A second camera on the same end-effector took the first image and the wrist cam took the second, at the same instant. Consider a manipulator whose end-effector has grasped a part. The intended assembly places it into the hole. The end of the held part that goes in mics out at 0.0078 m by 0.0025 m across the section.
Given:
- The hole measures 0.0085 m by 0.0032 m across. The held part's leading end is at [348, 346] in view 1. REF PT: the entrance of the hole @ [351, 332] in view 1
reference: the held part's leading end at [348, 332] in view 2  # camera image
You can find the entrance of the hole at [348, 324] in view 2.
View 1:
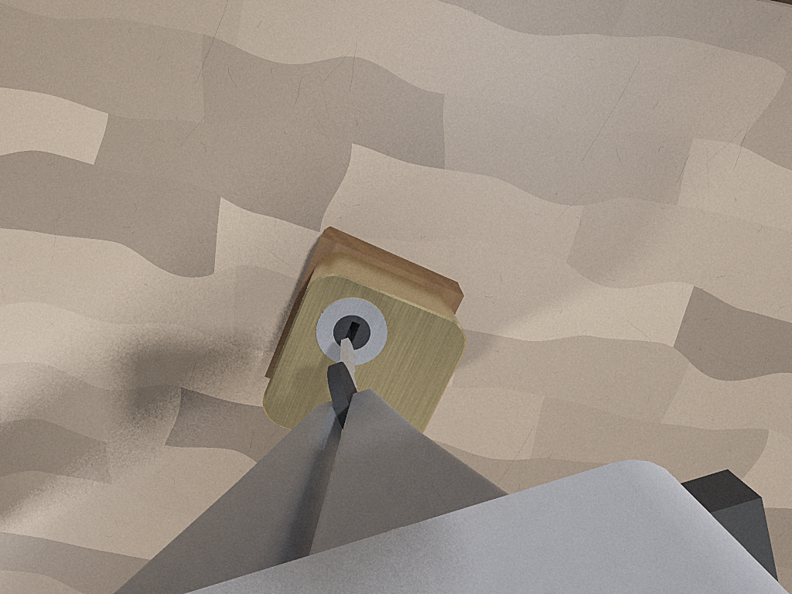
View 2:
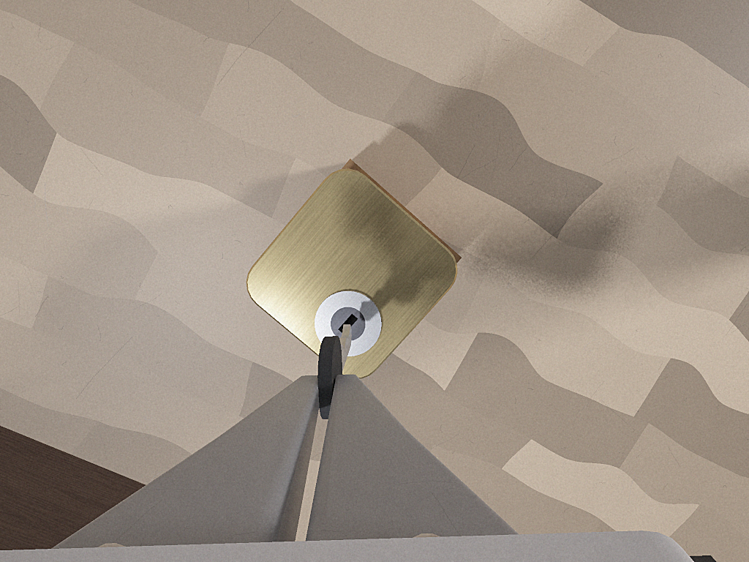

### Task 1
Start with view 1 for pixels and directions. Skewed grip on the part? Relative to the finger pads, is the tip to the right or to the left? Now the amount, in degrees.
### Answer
Left, 4°
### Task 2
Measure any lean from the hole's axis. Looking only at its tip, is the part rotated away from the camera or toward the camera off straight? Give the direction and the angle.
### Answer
Away from the camera, 2°
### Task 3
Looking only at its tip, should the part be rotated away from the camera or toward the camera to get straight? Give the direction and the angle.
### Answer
Toward the camera, 2°
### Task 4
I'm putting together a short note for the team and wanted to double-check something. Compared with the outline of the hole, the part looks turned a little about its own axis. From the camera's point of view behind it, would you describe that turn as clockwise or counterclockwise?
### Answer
Counterclockwise
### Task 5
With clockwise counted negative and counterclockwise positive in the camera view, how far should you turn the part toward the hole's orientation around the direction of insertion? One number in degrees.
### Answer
-42°
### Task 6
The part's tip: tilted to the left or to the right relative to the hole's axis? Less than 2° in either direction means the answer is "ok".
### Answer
ok
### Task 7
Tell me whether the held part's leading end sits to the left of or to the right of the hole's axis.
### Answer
Left
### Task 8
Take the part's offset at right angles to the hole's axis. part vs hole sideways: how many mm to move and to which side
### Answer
1.0 mm, right
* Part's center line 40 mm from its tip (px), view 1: [348, 397]
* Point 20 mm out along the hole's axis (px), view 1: [350, 353]
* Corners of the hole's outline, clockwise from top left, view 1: [352, 321], [360, 324], [351, 344], [343, 341]
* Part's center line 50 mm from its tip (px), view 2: [327, 385]
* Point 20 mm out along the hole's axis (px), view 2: [343, 337]
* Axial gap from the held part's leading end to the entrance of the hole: 12.7 mm
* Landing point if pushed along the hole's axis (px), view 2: [350, 324]
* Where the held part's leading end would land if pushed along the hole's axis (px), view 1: [349, 333]
